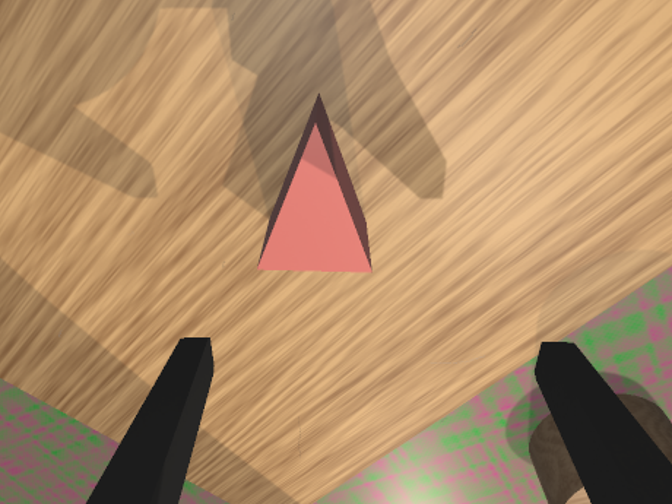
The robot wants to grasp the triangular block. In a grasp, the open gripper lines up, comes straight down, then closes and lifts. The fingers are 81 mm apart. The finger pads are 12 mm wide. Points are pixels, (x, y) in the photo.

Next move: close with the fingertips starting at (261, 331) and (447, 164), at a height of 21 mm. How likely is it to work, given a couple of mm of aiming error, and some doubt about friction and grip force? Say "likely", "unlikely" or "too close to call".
too close to call
